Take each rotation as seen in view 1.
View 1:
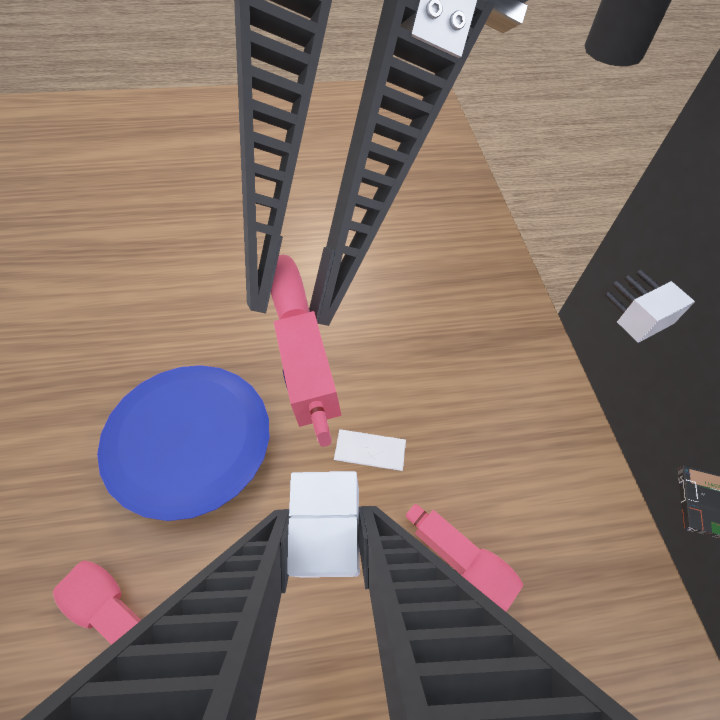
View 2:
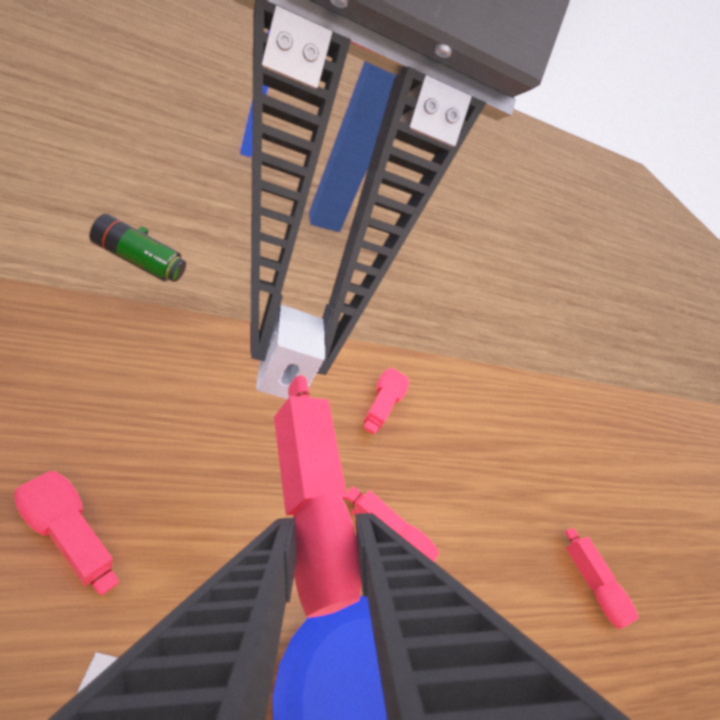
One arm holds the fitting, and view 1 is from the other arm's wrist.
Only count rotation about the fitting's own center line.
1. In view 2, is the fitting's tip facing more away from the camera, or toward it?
away
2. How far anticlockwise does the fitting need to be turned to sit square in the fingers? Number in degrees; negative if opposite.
-28
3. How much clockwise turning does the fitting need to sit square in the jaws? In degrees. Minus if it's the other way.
28
